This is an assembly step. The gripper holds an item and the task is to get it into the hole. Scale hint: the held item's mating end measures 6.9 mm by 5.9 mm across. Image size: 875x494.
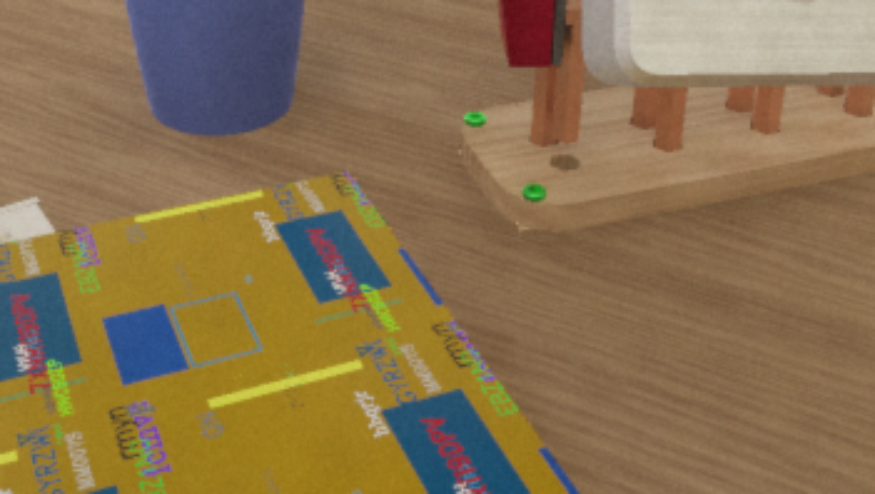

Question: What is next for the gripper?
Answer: Move the item 2.6 mm nearer to the camera. Then push it straight in.
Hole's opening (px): x=564, y=162
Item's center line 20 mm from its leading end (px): x=571, y=57
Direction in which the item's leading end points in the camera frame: [0.00, 0.91, 0.42]
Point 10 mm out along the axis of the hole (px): x=567, y=123
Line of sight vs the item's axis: 60 deg
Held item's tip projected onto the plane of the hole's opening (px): x=563, y=156
